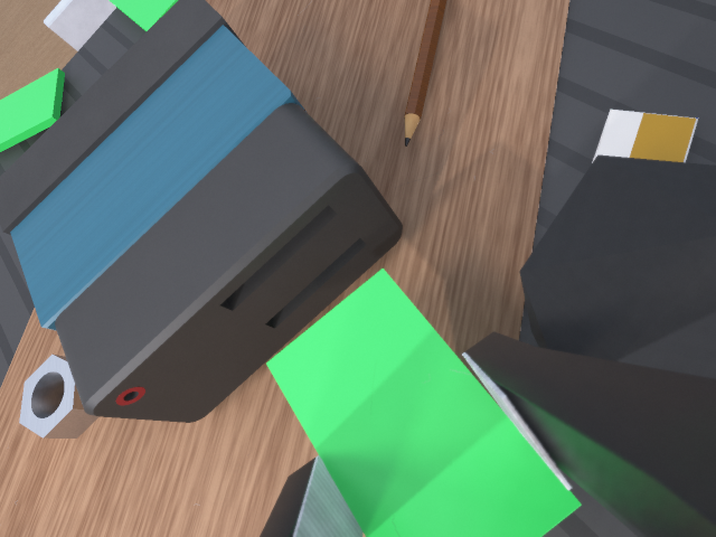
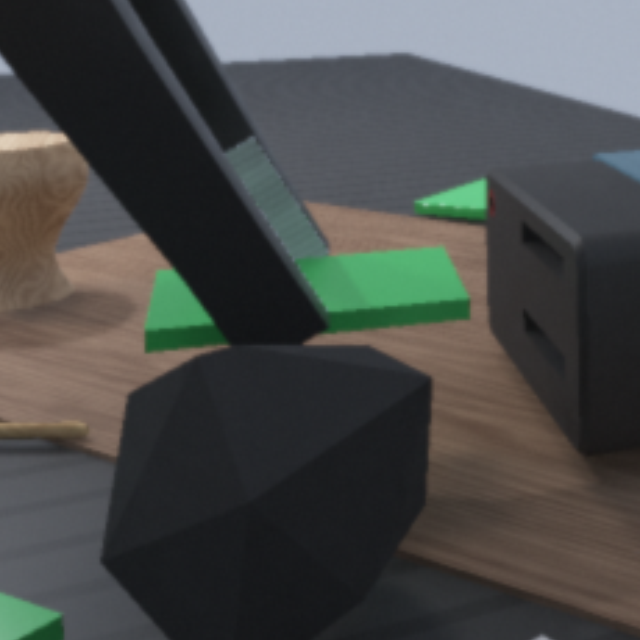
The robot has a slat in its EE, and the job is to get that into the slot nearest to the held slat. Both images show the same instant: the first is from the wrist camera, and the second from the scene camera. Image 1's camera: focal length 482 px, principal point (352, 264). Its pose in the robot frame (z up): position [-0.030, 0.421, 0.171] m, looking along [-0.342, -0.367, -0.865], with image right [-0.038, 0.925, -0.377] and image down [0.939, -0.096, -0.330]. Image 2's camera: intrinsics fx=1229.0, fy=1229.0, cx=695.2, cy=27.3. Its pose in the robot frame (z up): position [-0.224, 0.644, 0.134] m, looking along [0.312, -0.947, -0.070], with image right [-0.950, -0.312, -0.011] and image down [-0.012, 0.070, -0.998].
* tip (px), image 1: (327, 318)
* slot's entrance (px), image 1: (279, 259)
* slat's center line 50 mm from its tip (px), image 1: (433, 469)
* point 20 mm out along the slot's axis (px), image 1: (312, 305)
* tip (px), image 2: (456, 280)
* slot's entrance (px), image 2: (541, 249)
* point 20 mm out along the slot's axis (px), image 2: (467, 256)
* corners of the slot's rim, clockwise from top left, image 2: (521, 219), (562, 256), (563, 282), (522, 242)
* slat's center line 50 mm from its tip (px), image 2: (255, 299)
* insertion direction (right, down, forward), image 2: [0.93, -0.04, 0.36]
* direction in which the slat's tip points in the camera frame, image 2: [0.94, -0.02, 0.34]
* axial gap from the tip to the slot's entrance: 23 mm
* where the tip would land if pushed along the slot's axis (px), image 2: (541, 271)
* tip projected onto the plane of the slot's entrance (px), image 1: (288, 265)
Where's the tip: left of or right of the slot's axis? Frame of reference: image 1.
right
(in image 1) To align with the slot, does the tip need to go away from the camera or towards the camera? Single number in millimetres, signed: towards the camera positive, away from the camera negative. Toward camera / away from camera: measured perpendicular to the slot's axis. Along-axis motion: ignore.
+6
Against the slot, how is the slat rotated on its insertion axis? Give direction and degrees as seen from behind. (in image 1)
Clockwise 4°
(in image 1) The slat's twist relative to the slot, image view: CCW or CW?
CW
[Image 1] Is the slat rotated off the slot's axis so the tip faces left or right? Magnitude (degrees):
right, 1 degree
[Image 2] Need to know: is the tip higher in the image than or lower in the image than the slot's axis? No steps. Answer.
lower
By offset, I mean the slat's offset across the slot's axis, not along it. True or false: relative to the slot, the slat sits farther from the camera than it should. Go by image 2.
True
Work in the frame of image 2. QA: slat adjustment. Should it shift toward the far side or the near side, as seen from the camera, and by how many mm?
Near side, 2 mm
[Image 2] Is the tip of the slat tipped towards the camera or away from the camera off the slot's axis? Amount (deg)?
towards, 1 degree
